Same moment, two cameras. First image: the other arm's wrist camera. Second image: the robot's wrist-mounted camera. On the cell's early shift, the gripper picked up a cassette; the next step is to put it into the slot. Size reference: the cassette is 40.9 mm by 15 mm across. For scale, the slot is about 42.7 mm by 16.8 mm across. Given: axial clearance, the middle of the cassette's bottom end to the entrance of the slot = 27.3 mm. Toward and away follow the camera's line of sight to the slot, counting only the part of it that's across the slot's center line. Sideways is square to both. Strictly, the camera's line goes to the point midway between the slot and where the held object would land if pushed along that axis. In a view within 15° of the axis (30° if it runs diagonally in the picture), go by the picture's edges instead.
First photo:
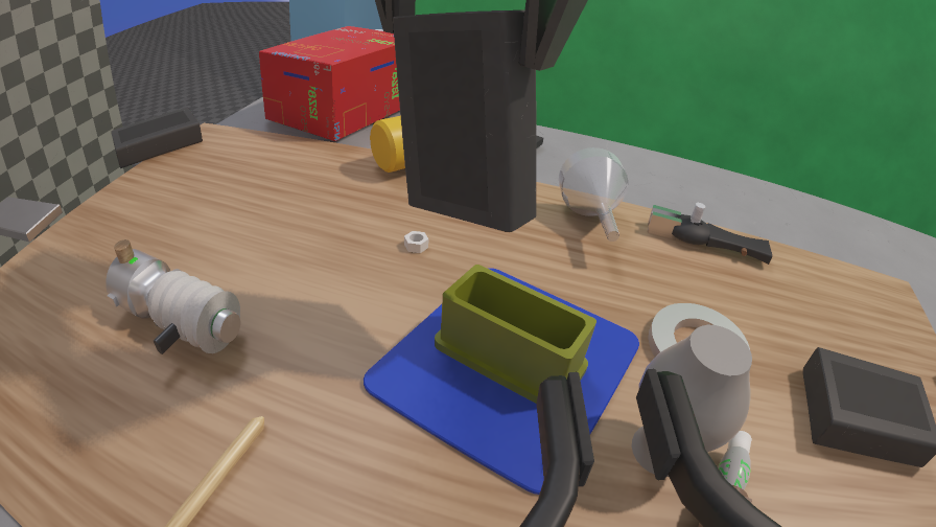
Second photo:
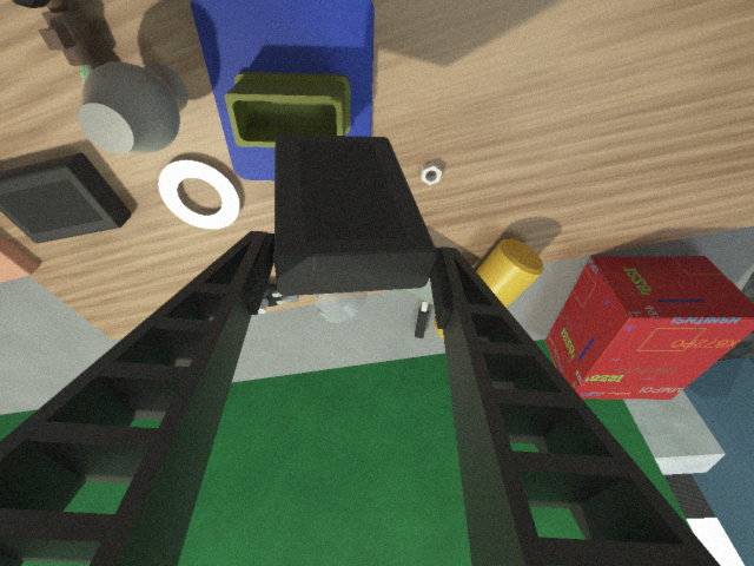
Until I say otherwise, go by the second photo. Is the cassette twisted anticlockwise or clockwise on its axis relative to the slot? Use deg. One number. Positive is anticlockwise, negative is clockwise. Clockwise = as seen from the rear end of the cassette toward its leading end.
-5

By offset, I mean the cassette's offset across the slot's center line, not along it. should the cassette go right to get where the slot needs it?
no

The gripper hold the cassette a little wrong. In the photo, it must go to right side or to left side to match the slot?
Left side

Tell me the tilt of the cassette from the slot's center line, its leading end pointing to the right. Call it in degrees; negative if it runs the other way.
-12

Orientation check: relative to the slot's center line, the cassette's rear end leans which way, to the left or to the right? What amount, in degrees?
Right, 12°

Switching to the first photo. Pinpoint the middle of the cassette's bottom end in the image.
[469, 210]

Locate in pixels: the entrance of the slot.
[519, 307]

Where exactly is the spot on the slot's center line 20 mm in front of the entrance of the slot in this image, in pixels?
[528, 258]

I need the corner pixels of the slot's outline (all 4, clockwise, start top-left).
[450, 294], [478, 269], [588, 321], [567, 352]

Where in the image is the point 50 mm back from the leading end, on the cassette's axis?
[461, 47]

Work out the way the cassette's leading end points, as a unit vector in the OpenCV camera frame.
[0.05, 0.88, 0.47]

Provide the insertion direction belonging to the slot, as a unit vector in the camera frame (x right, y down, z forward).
[-0.07, 0.79, 0.61]

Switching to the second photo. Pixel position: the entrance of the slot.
[286, 122]

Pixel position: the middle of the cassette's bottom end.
[333, 154]

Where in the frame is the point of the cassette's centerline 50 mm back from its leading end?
[352, 247]

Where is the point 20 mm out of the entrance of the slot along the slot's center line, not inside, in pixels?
[276, 142]

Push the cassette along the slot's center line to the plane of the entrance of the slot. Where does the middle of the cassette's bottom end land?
[339, 126]

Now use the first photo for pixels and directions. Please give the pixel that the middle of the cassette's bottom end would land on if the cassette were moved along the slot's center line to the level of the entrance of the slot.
[463, 278]

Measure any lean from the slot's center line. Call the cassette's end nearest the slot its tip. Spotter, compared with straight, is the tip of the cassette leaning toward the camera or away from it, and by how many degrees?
Toward the camera, 9°

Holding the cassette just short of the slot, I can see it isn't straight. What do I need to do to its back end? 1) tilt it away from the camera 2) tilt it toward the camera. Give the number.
2
